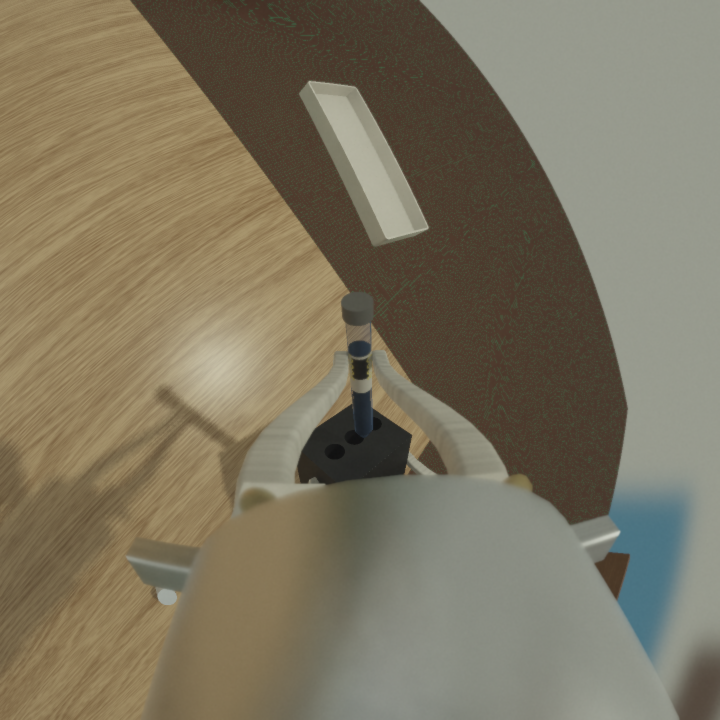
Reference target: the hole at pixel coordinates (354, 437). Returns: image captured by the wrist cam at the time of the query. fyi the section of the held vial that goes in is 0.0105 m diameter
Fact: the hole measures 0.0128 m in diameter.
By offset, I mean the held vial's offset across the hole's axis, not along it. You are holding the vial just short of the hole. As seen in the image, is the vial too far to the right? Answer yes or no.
Yes

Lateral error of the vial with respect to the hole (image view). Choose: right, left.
Right

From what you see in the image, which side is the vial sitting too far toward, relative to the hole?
The right

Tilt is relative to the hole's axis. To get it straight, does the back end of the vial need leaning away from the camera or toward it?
Away from the camera

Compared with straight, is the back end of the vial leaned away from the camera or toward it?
Toward the camera

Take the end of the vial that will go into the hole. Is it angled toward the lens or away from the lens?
Away from the lens

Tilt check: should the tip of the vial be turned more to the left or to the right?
left

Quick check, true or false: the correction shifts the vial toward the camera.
False

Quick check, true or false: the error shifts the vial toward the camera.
True

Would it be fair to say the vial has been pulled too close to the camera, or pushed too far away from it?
pulled
